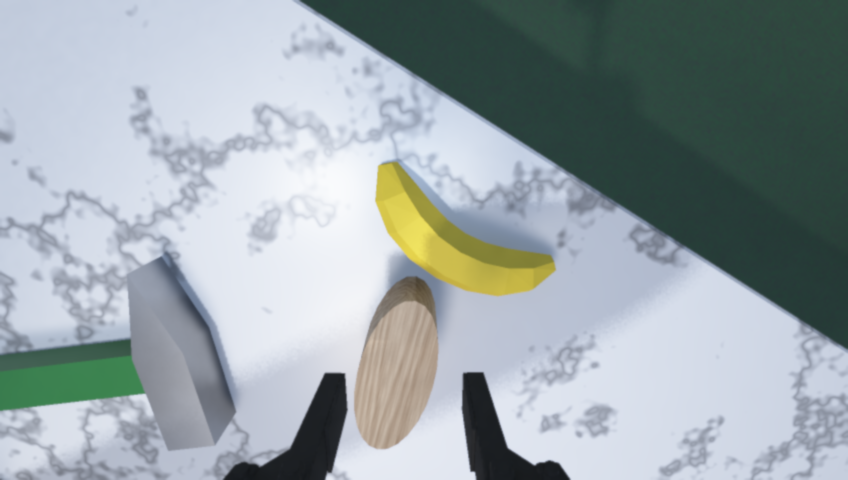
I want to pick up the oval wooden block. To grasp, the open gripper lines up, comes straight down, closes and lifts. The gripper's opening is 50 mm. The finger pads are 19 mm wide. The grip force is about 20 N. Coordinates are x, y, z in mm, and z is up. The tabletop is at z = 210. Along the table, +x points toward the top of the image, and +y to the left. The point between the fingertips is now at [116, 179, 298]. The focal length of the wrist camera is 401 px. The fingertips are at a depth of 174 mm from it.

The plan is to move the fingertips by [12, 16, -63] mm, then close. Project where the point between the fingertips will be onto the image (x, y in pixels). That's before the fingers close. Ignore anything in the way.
[381, 302]

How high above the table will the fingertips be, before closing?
24 mm

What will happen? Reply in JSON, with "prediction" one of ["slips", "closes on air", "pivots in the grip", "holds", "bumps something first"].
{"prediction": "bumps something first"}

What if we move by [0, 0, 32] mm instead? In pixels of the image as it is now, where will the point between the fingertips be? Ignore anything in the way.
[400, 449]

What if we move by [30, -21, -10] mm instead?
[452, 316]
